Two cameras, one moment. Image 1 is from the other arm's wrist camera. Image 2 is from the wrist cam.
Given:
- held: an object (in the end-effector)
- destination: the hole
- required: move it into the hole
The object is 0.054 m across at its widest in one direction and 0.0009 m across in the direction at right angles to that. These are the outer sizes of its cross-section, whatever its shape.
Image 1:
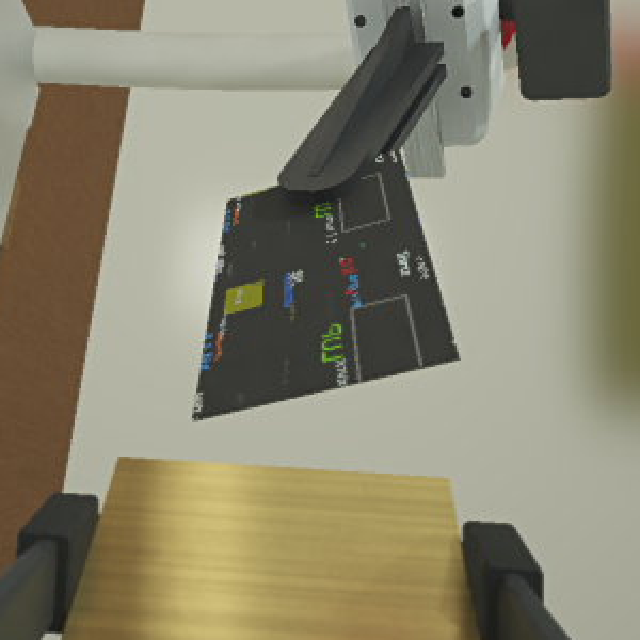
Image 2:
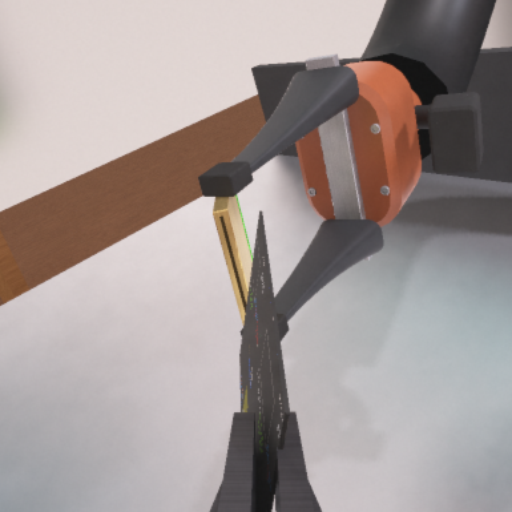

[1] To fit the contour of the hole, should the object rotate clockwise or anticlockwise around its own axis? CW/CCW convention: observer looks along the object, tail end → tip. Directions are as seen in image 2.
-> anticlockwise
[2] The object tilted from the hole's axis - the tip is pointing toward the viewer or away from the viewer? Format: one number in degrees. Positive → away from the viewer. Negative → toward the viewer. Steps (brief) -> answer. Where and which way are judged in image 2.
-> If it were straight, the object would be seen about 29° from end-on
It's seen about 31° from end-on
Its tail end leans 31 - 29 = 2° away from the viewer, so its tip points toward the viewer
Answer: -2
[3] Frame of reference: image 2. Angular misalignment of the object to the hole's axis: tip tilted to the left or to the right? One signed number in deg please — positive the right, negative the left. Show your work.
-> Tip at [250, 286]
50 mm back along its center line: [257, 393]
If it were straight, that would be at [250, 389]
The difference has a component of 7.3 px to the right
At about 4.12 px/mm, that's 7.3 / 4.12 = 1.8 mm
Its tail end leans asin(1.8 / 50) = 2° that way, so its tip points to the left
Answer: -2
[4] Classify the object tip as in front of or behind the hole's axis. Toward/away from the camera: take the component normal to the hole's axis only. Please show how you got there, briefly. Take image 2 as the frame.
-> Image 2: tip at [250, 286], hole at [239, 285]
Image 1: tip at [321, 391], hole at [280, 475]
Let g be the gap along the axis, d the offset away from image 2's camera, and s the offset to the right in image 2
s ≈ 3.6 mm
In image 2 it looks 0.3 mm out along the axis: 0.49 g + 0.87 d - 0.02 s = 0.3
In image 1 it looks 15.5 mm out along the axis: 0.76 g - 0.18 d + 0.63 s = 15.5
Solving: g = 15.5 mm, d = -8.3 mm
Answer: in front
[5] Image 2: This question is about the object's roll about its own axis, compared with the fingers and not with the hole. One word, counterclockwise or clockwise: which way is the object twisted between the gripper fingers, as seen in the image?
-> clockwise
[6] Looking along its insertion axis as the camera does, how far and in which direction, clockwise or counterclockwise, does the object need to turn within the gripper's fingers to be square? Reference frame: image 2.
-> It needs to turn 8° counterclockwise in the fingers.
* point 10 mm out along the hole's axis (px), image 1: [283, 432]
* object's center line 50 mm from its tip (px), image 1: [314, 244]
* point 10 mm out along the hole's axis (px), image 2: [239, 300]
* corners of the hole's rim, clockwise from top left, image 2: [220, 219], [223, 218], [257, 346], [254, 346]
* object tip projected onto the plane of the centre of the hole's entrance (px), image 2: [250, 265]
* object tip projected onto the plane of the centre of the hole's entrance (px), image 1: [321, 455]
